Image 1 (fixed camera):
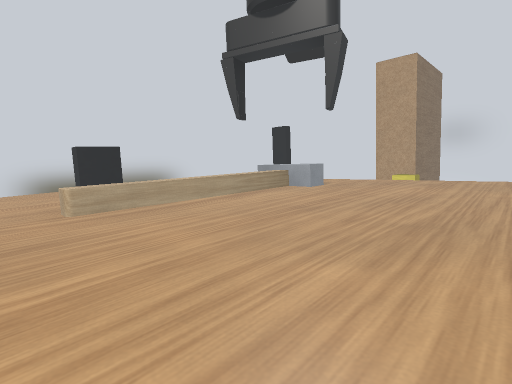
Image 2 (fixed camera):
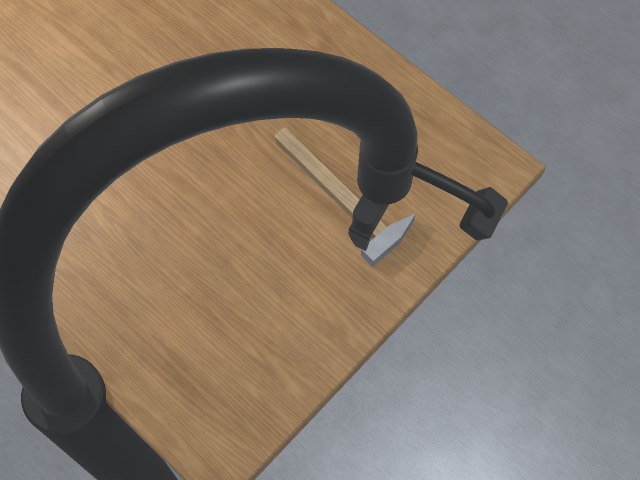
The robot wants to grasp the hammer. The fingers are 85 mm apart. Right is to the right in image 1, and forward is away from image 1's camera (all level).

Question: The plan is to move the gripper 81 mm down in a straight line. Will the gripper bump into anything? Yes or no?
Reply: Yes
